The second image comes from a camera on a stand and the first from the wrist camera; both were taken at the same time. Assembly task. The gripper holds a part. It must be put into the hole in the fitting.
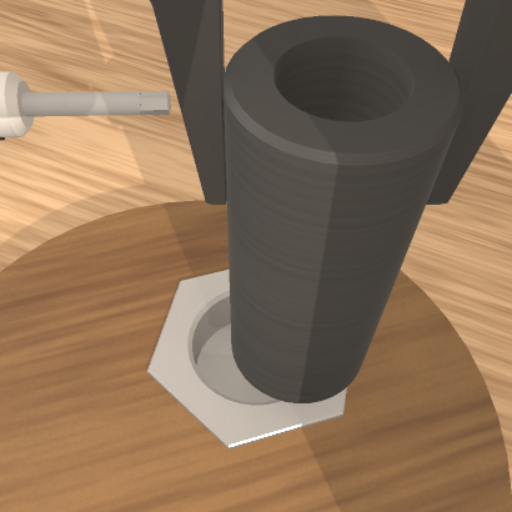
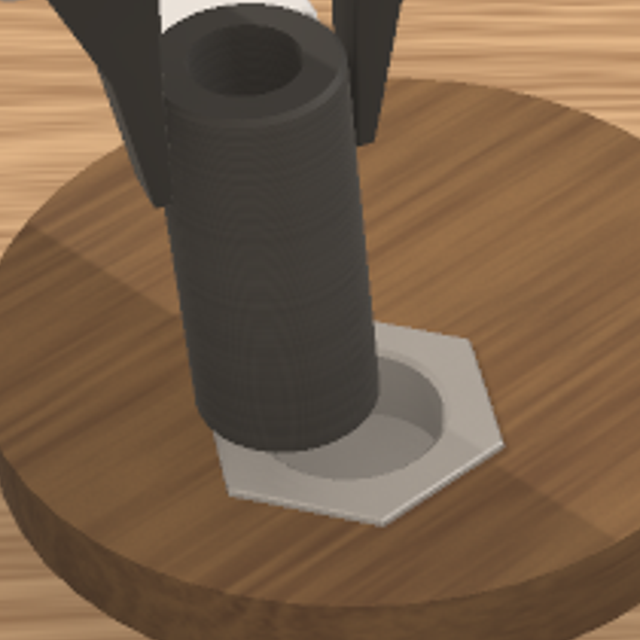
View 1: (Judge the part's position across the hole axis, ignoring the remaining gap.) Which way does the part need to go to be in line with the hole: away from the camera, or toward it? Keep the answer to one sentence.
It needs to go away from the camera.

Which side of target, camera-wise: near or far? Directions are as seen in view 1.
Near.

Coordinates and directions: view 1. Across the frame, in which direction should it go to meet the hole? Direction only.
left

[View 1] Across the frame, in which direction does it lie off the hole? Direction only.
right
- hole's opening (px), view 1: x=255, y=341
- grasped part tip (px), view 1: x=297, y=341
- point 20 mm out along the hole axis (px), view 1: x=257, y=294
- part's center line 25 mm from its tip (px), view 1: x=308, y=276
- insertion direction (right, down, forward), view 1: [0.00, 0.57, 0.82]
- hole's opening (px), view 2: x=351, y=411
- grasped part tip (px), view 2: x=287, y=389
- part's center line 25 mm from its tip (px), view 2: x=272, y=275
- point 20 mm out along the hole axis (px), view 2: x=342, y=322
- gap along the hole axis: 6.3 mm
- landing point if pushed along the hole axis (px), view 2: x=291, y=416
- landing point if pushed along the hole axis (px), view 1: x=295, y=354

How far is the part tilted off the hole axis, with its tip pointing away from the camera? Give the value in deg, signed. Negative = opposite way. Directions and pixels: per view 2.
0

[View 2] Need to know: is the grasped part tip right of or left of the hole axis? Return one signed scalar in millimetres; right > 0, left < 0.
-10.0

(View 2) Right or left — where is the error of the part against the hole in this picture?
Left
